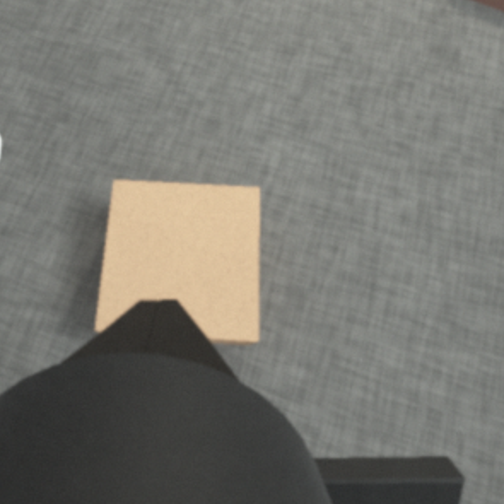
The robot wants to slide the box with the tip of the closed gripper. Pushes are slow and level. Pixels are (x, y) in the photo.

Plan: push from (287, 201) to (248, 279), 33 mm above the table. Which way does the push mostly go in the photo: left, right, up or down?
down

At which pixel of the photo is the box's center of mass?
(181, 263)

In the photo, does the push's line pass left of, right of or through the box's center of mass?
Right of it

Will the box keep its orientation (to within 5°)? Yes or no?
No
